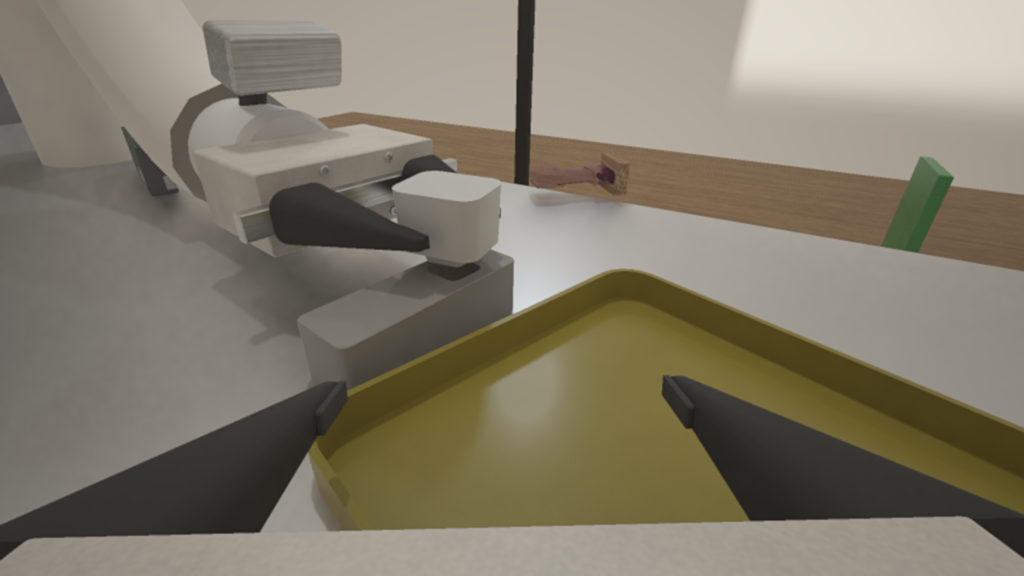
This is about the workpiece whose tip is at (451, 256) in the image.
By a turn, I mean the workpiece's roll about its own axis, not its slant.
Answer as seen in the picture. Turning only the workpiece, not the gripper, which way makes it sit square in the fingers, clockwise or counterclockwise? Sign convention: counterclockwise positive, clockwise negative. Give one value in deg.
-18
